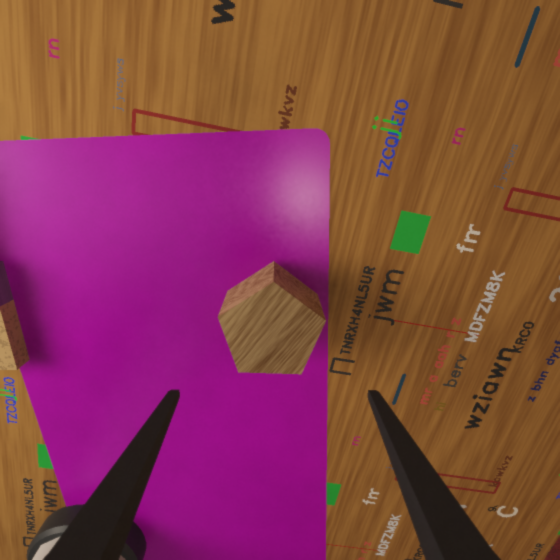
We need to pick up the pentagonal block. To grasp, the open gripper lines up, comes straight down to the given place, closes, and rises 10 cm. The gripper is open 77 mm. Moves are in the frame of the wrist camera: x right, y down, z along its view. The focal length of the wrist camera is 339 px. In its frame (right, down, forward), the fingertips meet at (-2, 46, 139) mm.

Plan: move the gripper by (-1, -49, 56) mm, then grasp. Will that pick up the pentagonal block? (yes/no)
no

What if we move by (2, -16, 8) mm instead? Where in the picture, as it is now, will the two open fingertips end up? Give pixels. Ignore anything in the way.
(190, 348) and (368, 349)

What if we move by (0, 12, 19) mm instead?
(192, 404) and (357, 404)

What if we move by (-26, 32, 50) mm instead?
(158, 419) and (297, 420)

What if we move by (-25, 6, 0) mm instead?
(118, 407) and (306, 407)
